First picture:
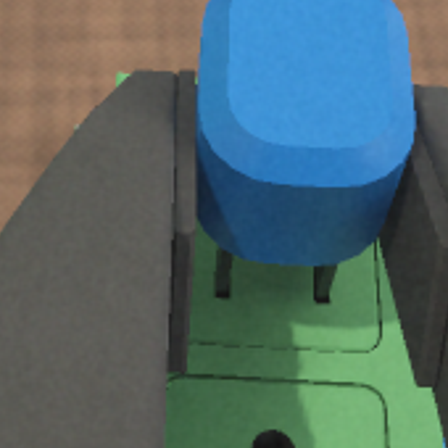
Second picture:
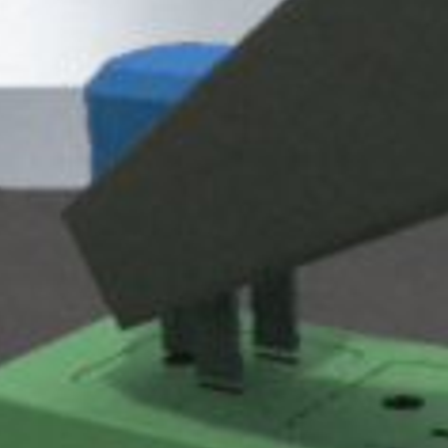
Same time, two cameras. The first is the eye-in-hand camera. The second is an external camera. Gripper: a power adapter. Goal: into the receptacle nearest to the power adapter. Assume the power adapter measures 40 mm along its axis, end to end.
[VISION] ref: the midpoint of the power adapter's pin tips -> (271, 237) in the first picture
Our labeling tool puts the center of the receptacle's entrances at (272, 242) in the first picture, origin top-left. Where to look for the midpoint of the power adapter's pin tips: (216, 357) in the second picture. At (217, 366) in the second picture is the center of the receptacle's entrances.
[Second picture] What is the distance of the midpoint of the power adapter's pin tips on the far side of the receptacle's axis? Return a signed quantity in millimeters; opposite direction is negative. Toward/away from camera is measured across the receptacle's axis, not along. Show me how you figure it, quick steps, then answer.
The second picture: lower end at (216, 357), receptacle at (217, 366)
The first picture: lower end at (271, 237), receptacle at (272, 242)
Let g be the gap along the axis, d the offset away from the second picture's camera, and s the offset to the right in the second picture
s ≈ -0.1 mm
In the second picture it looks 1.2 mm out along the axis: 0.94 g + 0.34 d = 1.2
In the first picture it looks -0.2 mm across the axis (right is positive): 0.67 d + 0.74 s = -0.2
Solving: g = 1.3 mm, d = -0.2 mm
Answer: -0.2
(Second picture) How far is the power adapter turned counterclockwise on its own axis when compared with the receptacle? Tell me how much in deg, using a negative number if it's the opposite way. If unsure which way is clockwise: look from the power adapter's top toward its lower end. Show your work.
Across its lower end, its midline runs from (166, 347) to (268, 367)
Matched to the receptacle, that would run from (166, 347) to (268, 367)
So it's rolled about 0°
Answer: 0
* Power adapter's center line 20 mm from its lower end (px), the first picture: (288, 155)
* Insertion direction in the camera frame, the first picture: [-0.03, 0.58, 0.81]
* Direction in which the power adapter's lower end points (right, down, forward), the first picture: [-0.03, 0.58, 0.81]
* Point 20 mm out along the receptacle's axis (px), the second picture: (208, 219)
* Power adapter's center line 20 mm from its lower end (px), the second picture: (207, 209)
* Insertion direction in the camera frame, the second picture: [0.08, 0.95, 0.31]
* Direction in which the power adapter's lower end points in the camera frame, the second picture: [0.08, 0.95, 0.31]
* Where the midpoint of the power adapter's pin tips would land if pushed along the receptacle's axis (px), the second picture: (216, 367)
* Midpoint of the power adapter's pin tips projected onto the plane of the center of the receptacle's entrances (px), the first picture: (270, 242)
